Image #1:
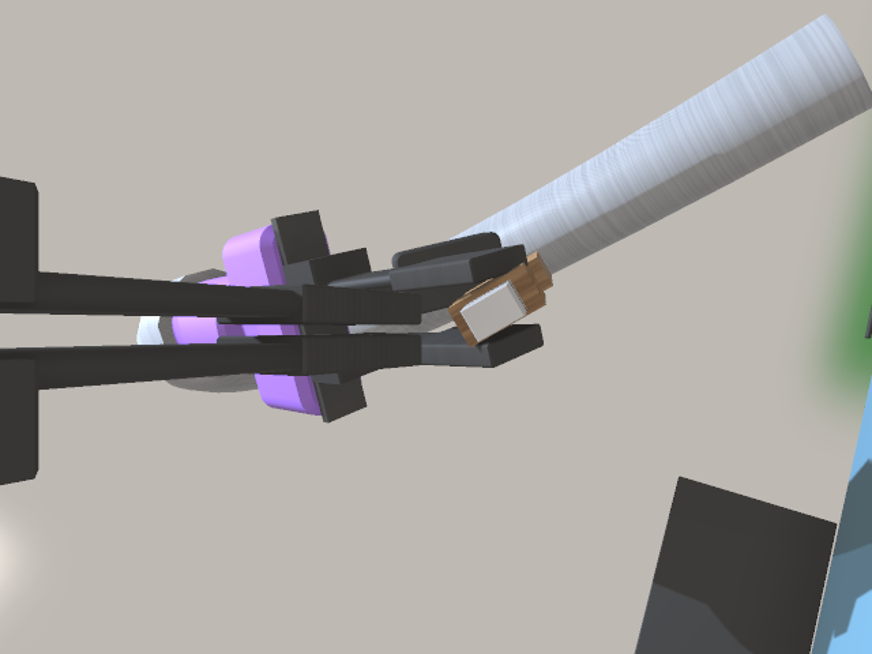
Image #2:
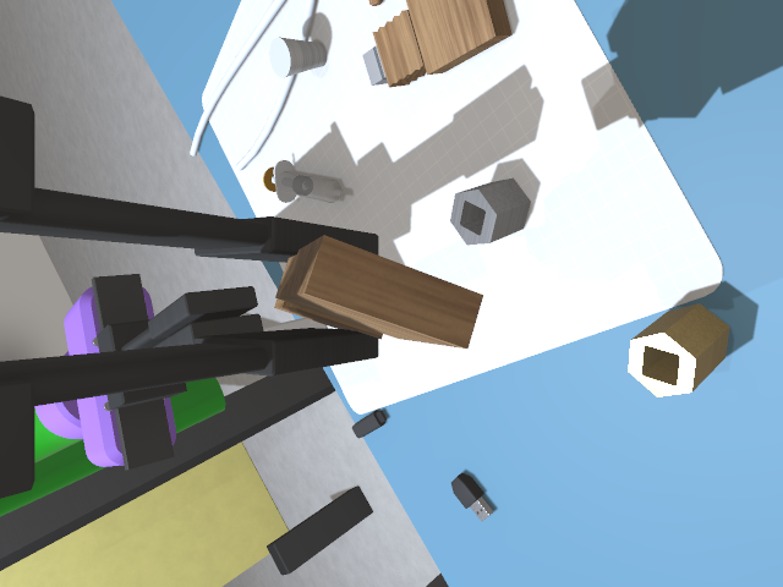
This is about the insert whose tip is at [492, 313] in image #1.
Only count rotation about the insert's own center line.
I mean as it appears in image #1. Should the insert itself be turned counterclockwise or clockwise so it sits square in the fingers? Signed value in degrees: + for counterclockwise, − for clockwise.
-19
